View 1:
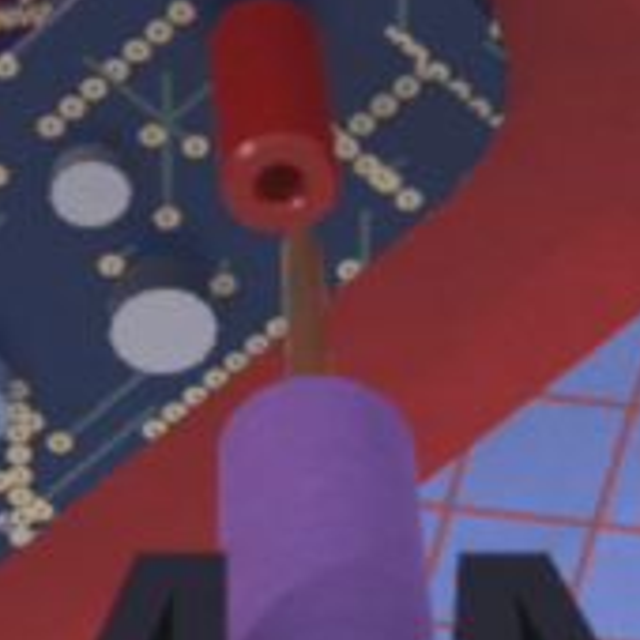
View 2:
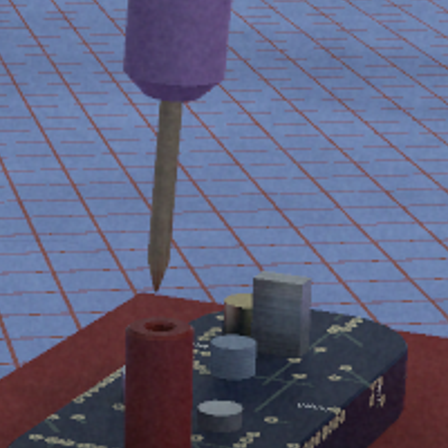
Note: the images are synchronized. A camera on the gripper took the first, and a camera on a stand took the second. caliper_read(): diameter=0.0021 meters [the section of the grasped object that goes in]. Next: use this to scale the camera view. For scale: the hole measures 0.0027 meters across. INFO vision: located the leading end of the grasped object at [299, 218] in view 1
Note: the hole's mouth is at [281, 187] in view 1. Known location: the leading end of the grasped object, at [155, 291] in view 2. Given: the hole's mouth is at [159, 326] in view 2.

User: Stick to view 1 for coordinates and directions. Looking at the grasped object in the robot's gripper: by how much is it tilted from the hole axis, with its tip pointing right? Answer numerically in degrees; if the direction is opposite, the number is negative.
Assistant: 2
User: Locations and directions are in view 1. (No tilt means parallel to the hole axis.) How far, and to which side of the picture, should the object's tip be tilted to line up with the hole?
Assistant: 2° to the left
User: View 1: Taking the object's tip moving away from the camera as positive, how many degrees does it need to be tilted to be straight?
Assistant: -4°
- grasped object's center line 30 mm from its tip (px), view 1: [323, 575]
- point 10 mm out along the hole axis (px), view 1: [294, 298]
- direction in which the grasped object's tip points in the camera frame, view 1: [-0.01, -0.45, 0.89]
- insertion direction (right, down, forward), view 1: [-0.05, -0.51, 0.86]
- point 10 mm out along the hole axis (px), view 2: [162, 224]
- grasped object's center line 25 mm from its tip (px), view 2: [177, 30]
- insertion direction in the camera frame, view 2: [-0.01, 0.93, 0.38]
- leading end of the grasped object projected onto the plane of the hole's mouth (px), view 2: [155, 328]
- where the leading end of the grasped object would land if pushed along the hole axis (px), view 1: [294, 178]
